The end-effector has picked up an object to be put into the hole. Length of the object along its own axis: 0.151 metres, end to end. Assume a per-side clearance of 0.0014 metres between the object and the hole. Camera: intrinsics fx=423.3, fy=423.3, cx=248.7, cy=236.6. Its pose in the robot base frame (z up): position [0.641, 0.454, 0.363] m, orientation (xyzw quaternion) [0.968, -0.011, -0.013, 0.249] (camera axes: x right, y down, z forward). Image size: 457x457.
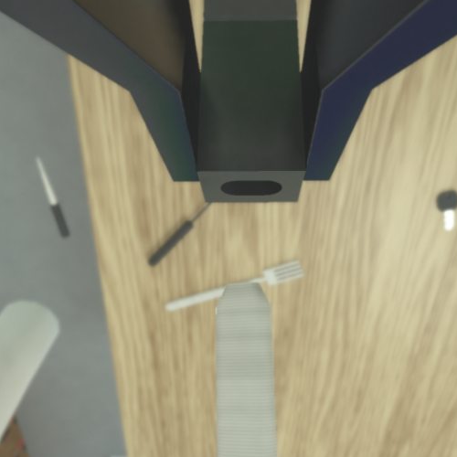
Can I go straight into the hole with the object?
Not yet. Tilt the object's tail end 4° nearer to the camera, pivoting on its leading end. Turn it 18° clockwise, as seen from its tail end. Move the object 2 mm to the right and 5 mm further from the camera. Then guide it straight in.
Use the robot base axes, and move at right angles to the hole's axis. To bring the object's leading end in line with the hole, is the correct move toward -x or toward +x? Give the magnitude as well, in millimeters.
+x, 2 mm
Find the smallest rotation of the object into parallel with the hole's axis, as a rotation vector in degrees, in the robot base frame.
[-4, -1, -1]
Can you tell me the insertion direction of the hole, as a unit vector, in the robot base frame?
[0.00, 0.67, -0.74]
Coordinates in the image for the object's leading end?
(242, 283)
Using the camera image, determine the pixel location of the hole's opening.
(251, 188)
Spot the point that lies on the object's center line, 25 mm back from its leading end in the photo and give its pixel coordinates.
(246, 437)
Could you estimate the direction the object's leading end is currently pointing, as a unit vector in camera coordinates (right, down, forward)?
[-0.03, -0.96, 0.26]
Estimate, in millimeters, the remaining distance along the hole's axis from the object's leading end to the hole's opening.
21 mm
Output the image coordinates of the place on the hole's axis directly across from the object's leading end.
(252, 289)
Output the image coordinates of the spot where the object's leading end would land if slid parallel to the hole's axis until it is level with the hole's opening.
(242, 177)
